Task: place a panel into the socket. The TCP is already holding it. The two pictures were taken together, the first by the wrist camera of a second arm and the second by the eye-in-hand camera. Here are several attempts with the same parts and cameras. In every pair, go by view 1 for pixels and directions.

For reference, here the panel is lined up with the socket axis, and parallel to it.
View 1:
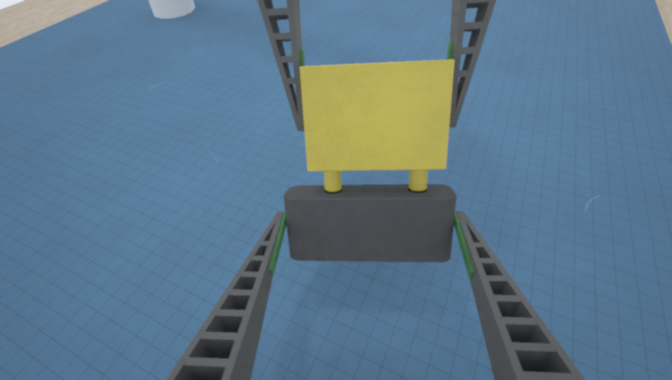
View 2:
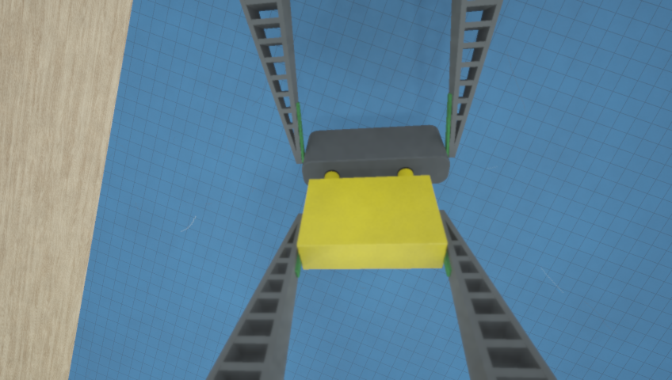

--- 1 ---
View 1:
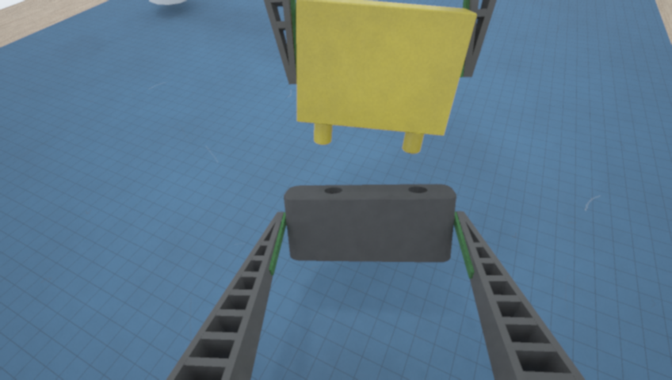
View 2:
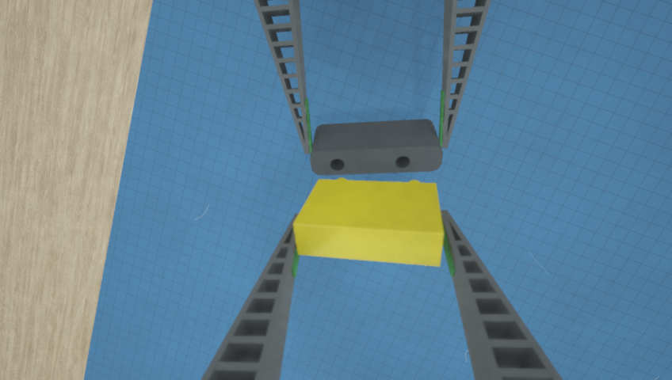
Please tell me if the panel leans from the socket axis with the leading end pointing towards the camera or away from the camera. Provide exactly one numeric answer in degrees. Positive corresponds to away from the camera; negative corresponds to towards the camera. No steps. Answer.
13

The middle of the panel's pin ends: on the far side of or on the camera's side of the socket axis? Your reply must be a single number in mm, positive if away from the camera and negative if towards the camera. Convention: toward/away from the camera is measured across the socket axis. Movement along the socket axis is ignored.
-1.0

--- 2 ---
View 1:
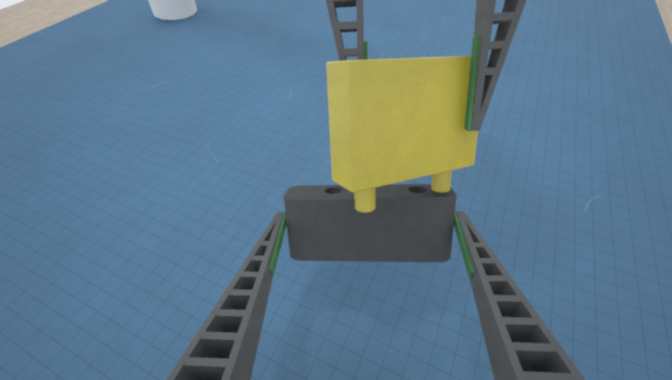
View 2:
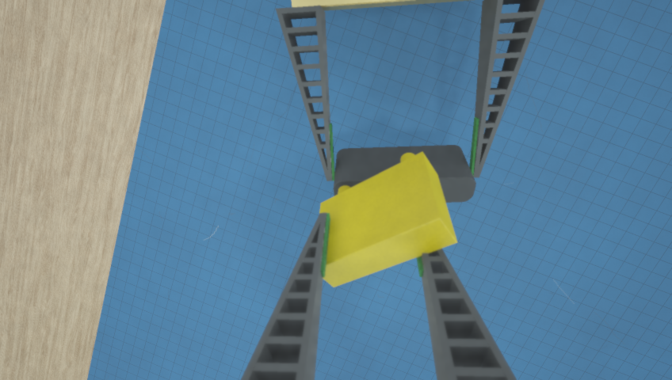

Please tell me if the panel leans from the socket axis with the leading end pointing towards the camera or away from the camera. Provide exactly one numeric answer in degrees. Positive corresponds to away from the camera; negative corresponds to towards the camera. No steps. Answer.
0

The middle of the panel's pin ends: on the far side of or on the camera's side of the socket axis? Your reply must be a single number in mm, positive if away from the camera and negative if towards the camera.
-13.3

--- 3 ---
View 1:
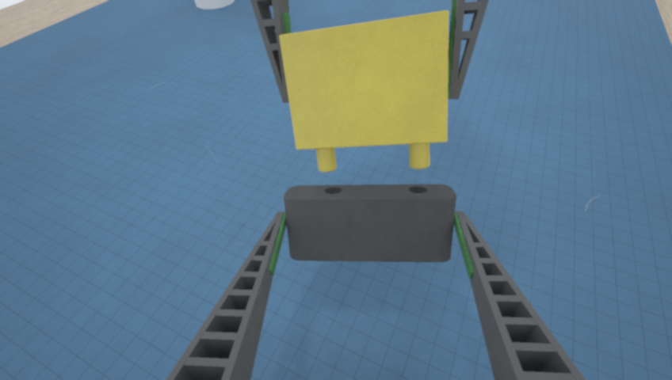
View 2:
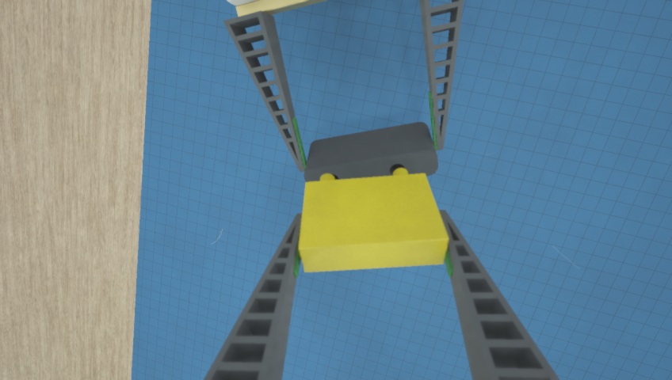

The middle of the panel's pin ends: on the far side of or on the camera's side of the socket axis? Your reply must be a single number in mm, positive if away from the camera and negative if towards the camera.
-9.6
